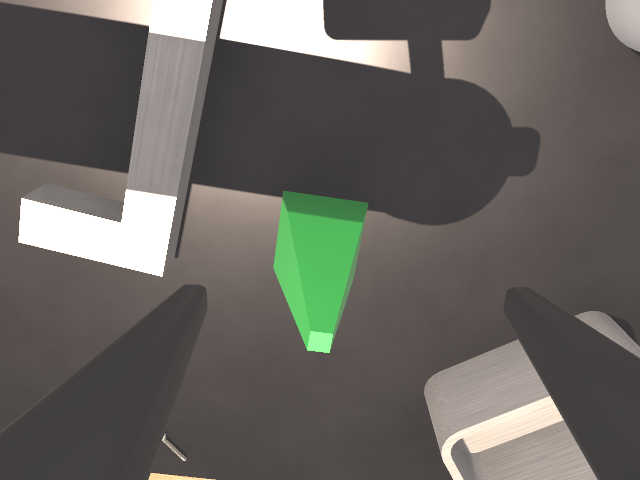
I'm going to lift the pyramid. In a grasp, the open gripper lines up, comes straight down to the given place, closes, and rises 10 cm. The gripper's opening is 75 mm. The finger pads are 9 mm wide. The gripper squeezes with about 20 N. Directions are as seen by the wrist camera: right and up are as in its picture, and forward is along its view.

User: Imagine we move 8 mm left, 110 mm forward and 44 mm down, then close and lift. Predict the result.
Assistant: The fingers miss it, and close on air.

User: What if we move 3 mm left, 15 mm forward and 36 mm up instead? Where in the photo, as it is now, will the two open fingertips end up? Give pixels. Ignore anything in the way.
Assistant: (206, 164) and (473, 166)
